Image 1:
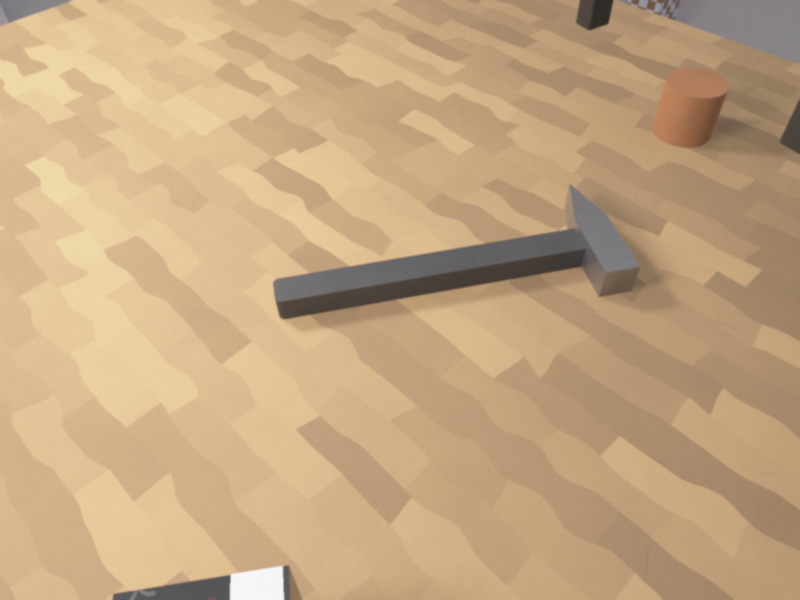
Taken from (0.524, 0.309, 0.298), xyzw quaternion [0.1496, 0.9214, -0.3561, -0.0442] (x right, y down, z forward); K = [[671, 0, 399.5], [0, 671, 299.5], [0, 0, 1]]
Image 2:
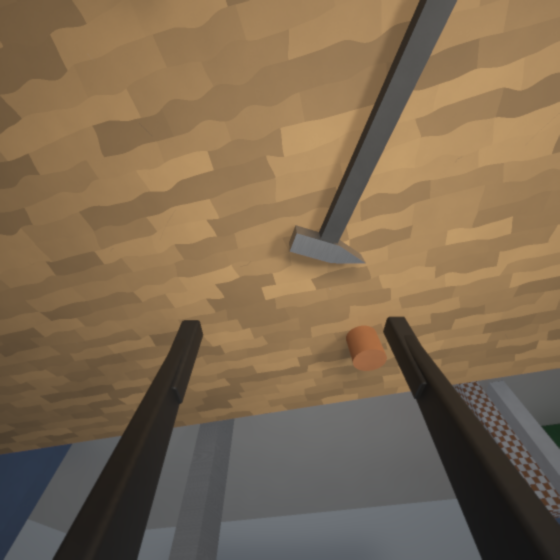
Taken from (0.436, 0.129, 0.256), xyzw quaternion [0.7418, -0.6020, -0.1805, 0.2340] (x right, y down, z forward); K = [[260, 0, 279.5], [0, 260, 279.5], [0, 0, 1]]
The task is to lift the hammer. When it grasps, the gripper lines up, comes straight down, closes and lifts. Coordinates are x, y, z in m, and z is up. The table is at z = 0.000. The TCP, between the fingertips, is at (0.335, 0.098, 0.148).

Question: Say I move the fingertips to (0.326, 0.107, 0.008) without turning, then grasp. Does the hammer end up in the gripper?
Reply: No

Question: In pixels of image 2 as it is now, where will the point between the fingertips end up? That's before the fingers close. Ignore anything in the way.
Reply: (274, 233)

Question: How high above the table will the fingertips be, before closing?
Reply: 0.008 m
